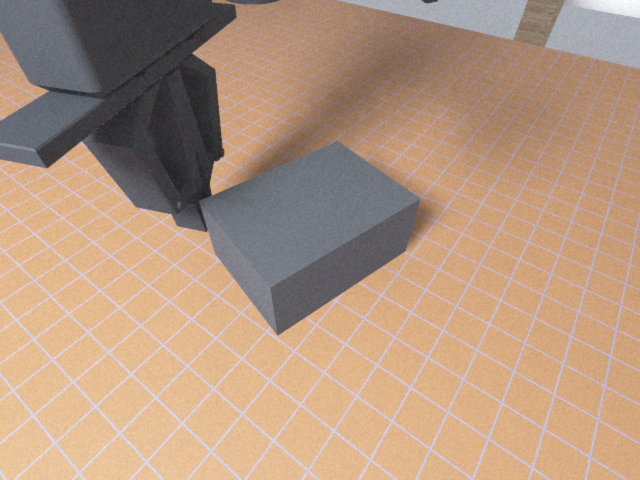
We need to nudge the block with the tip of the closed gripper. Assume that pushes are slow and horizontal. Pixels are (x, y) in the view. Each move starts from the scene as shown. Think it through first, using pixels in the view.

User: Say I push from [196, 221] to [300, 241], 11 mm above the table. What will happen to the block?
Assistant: Center of mass: [310, 228]
Looking along the push, its line passes 4 mm right of the center of mass.
The fingertip meets that side 38° from head-on, so it slides along it, and the force ends up right of the center of mass.
That turns it counterclockwise.
Answer: It slides, and turns counterclockwise by about 25° (seen from above).

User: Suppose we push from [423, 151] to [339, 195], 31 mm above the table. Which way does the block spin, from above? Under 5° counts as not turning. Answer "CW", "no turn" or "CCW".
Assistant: Center of mass: [310, 228]
The line of the push goes through the center of mass.
That leaves almost no lever to turn it.
Answer: no turn
